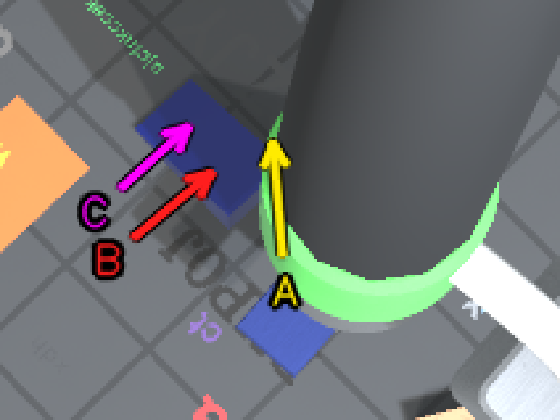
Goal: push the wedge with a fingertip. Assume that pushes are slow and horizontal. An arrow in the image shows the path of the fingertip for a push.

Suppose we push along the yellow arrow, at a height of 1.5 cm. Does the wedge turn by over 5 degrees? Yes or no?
Yes
